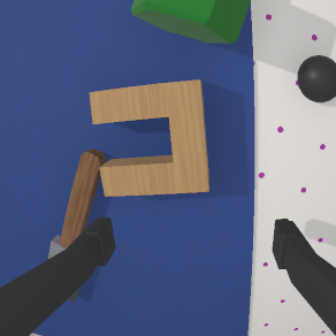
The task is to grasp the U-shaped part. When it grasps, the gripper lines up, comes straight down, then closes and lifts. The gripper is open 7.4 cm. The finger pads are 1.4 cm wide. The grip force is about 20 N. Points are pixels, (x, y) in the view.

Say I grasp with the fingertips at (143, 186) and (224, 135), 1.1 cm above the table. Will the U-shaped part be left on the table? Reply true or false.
true
